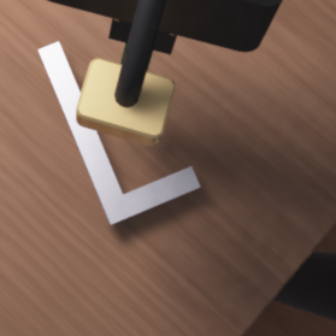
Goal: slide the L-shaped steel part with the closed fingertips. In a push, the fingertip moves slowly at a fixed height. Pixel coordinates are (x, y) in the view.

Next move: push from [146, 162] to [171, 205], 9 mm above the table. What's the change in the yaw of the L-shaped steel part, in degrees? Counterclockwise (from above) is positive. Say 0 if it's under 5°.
-9
